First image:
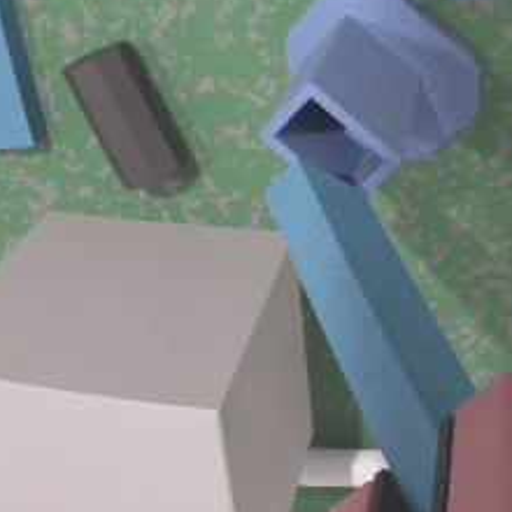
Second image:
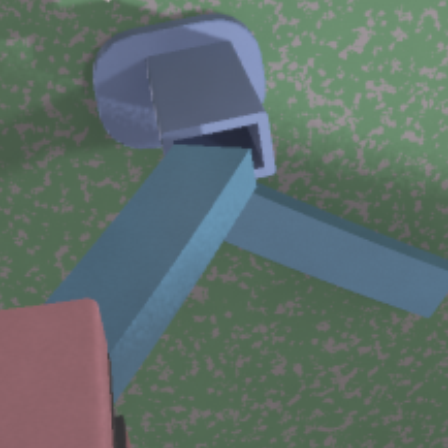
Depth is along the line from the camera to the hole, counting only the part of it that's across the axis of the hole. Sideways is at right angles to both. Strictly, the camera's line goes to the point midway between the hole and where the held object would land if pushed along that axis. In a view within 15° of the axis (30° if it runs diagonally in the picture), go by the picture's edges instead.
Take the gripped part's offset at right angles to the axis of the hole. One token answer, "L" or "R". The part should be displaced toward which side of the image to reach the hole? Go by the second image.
R
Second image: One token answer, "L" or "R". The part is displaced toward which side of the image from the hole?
L
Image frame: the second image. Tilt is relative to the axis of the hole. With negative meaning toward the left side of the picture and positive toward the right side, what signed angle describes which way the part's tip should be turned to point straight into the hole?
-31°
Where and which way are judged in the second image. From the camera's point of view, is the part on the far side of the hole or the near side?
The near side
